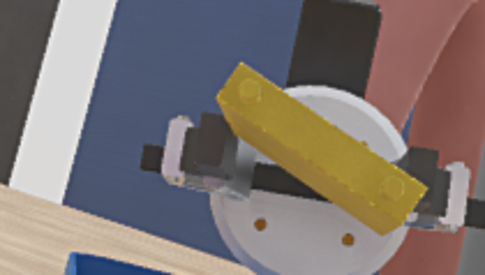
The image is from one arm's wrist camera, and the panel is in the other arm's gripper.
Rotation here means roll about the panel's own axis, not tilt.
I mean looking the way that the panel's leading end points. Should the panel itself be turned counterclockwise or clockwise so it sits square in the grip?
clockwise
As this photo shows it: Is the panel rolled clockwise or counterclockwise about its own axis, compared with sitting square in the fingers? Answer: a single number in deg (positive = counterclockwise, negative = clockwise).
-25
